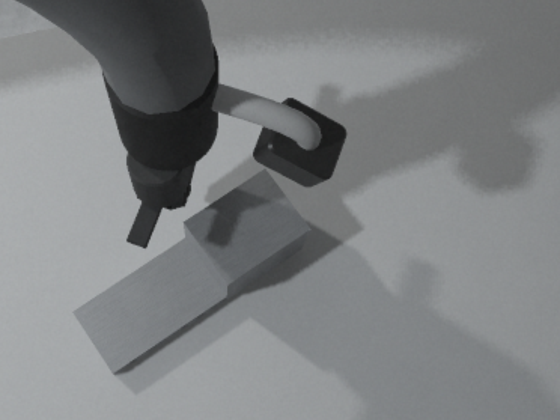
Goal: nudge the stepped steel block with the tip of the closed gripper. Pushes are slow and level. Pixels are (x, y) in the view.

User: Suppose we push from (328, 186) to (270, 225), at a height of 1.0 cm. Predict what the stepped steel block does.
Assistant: It slides along with almost no turn.
